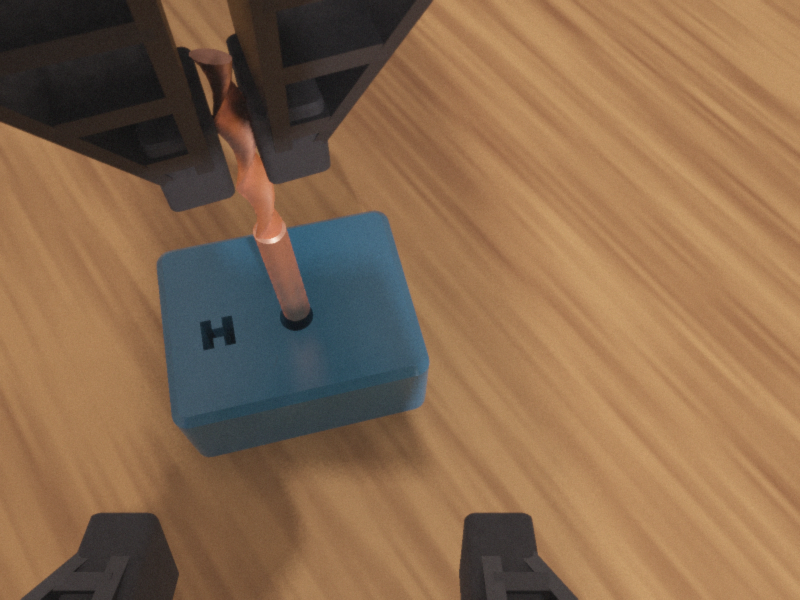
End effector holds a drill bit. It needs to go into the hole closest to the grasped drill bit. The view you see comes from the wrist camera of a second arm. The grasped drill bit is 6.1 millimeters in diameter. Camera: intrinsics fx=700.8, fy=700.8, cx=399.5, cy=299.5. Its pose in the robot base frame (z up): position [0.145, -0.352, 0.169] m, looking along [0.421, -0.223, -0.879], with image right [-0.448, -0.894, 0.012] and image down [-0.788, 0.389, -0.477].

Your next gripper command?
Tilt the drill bit's rear end 2 degrees right, pivoting on its leading end. Shift the drill bit 0.7 mm away from the camera. Then push it straight in.
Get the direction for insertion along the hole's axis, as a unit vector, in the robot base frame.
[0.00, 0.00, -1.00]
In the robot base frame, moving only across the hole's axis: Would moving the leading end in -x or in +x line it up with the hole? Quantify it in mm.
0.7 mm +x
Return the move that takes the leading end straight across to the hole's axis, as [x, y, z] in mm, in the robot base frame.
[0.7, 0.3, 0.0]
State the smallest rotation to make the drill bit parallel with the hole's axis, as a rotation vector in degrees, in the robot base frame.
[2, 0, 0]
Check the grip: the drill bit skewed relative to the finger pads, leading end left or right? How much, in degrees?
2 degrees right
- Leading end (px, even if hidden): (296, 309)
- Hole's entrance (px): (296, 315)
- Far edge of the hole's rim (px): (292, 301)
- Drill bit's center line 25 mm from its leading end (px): (277, 252)
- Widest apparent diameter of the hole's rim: 34 px
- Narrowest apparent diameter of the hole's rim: 29 px
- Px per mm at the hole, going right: 4.4
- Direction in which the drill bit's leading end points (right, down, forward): [0.02, 0.46, 0.89]
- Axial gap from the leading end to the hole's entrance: 4.0 mm
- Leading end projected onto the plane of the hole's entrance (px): (298, 317)
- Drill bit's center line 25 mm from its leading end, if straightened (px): (281, 250)
